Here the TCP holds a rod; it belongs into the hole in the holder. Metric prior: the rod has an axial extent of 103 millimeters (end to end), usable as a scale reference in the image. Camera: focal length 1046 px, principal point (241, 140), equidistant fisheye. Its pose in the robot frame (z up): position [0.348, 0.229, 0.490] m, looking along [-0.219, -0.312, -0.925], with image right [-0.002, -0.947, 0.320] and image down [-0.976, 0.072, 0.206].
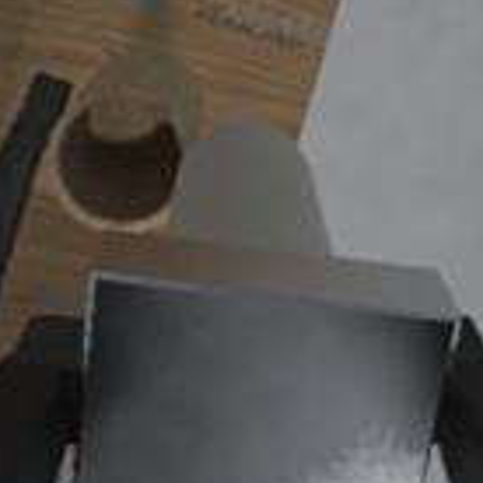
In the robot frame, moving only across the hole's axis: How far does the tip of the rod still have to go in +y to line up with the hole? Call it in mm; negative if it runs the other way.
24.5
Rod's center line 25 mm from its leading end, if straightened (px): (245, 225)
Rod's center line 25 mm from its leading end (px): (245, 225)
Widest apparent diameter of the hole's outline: 127 px
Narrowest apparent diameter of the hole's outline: 122 px
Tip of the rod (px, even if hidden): (244, 186)
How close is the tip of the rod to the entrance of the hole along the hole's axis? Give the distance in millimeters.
Hard to tell at this size: about 17 to 39 mm. A closer look would help.
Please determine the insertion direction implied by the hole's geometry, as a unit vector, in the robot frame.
[0.00, -0.32, -0.95]
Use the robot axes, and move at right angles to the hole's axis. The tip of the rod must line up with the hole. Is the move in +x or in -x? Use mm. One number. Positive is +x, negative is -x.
0.0
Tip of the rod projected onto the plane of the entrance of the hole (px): (243, 162)
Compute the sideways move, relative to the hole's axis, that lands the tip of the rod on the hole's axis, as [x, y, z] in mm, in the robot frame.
[0.0, 24.5, -8.1]
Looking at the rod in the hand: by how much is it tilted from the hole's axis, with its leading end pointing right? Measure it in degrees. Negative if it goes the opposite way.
0
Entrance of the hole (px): (120, 162)
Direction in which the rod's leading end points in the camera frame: [-0.01, -0.22, 0.98]
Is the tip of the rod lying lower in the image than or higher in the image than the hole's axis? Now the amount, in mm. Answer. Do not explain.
Higher, 0.1 mm
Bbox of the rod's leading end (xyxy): [187, 130, 302, 241]
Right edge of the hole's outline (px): (183, 162)
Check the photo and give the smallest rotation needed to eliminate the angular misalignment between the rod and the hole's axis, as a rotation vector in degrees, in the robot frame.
[0, 0, 0]
